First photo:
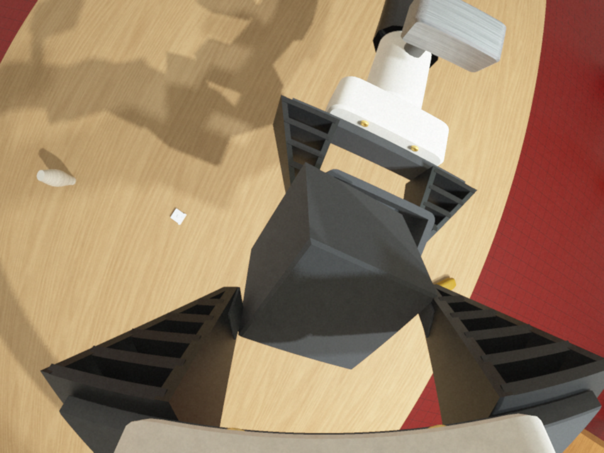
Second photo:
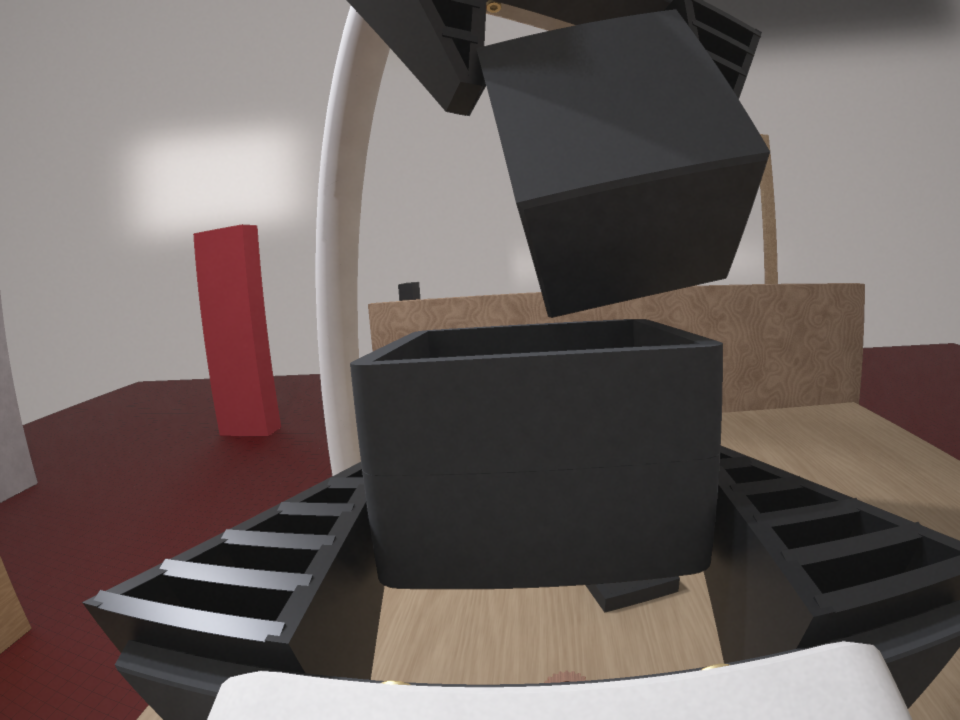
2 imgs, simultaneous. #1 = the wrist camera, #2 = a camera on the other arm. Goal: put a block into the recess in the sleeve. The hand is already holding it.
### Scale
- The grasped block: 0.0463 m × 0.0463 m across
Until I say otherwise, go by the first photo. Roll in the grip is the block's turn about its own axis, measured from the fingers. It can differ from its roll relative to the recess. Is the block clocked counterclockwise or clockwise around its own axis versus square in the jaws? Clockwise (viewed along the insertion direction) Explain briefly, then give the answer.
Across its leading end, its midline runs from [278, 208] to [367, 250]
Square in the fingers, that would run from [272, 233] to [377, 228]
So it's rolled about 33° clockwise
=> Clockwise
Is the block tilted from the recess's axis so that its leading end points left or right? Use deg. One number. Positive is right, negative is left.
+4
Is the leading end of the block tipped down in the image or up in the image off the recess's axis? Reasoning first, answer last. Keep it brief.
Leading end at [325, 230]
30 mm back along its center line: [331, 281]
If it were straight, that would be at [340, 239]
The difference has a component of 43.9 px down in the image
At about 2.91 px/mm, that's 43.9 / 2.91 = 15.1 mm
Its back end leans asin(15.1 / 30) = 30° that way, so its leading end points up in the image
=> Up
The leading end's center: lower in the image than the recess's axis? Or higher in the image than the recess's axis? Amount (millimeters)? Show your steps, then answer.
Leading end at [325, 230], recess at [363, 249]
Gap along the axis ≈ 16.6 mm
Pushed straight in, it lands at [319, 227]
Its miss has a component of 22.8 px up in the image
Scale that way ≈ 2.1 px/mm
Offset = 22.8 / 2.1 = 10.9 mm
=> Higher, 10.9 mm
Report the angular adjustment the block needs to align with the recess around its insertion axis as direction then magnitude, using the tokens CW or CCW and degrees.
CCW 6
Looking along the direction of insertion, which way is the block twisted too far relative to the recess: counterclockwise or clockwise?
clockwise
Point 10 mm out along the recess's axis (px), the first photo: [369, 252]
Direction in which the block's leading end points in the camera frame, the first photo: [-0.02, -0.57, 0.82]
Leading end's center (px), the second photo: [646, 249]
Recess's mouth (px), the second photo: [533, 335]
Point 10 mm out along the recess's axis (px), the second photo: [530, 286]
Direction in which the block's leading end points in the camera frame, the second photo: [0.15, 0.92, -0.38]
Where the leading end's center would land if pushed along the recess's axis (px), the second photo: [649, 330]
